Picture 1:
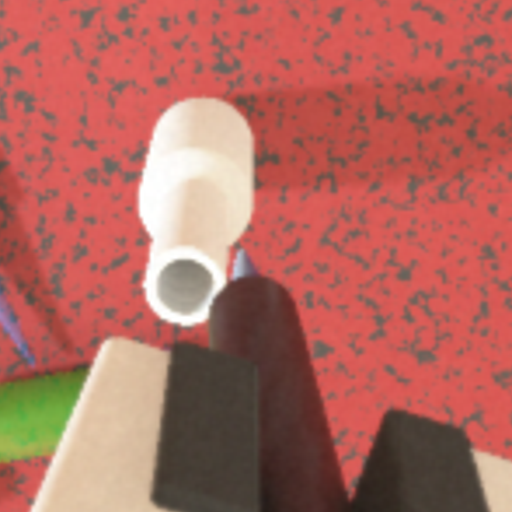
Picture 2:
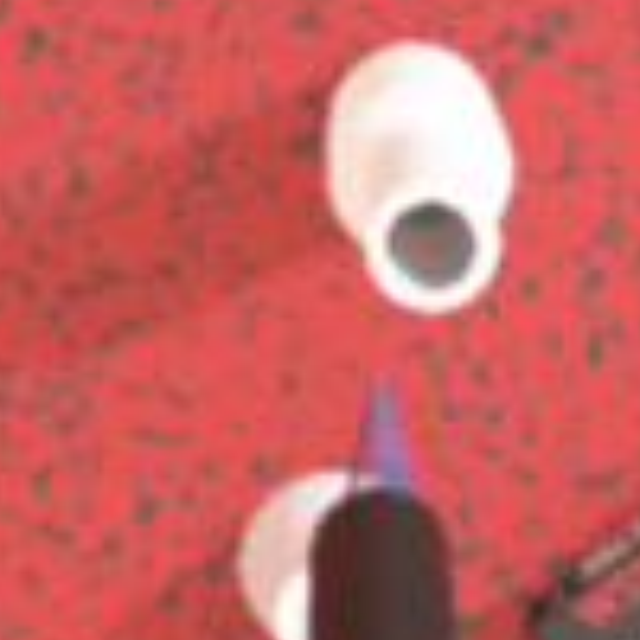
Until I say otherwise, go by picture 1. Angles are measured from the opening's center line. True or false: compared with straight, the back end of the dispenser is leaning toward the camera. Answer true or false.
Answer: true
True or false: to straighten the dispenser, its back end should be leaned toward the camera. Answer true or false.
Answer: false
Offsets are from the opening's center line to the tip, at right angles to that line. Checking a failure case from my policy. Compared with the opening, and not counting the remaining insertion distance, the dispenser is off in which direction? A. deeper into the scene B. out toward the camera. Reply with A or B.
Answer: B
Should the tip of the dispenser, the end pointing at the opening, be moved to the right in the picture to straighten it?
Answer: Yes
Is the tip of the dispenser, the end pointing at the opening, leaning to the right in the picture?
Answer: No
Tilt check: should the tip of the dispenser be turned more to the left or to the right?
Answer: right
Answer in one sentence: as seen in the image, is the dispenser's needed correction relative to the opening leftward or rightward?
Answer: Its needed correction is leftward.
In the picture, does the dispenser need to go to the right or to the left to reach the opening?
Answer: It needs to go to the left.
